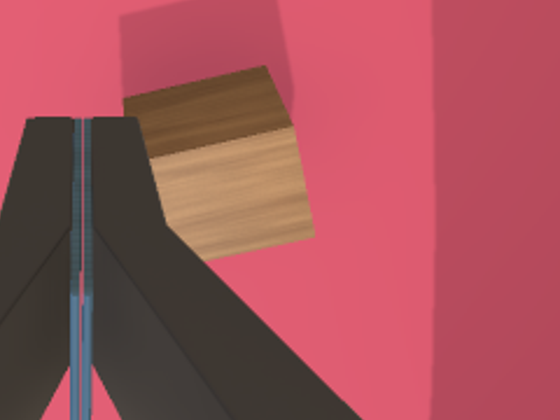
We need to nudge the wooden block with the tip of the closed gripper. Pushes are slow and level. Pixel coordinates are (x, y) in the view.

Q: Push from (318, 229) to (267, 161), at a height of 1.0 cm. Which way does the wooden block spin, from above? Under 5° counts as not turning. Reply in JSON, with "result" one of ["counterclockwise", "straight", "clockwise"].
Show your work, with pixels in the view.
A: In the view, it goes mostly up.
The center of mass is at (214, 164). Projected to the push's height, it's at (210, 151).
The push's line passes right of the center of mass.
Pushing up, right of the center of mass, turns it counterclockwise.
Answer: {"result": "counterclockwise"}
